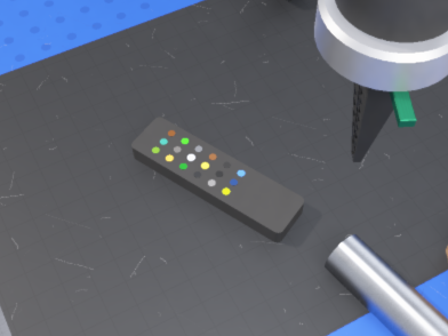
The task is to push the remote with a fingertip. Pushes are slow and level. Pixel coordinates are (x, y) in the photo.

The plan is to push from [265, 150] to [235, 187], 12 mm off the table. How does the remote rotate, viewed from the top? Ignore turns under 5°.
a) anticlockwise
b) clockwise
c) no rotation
b
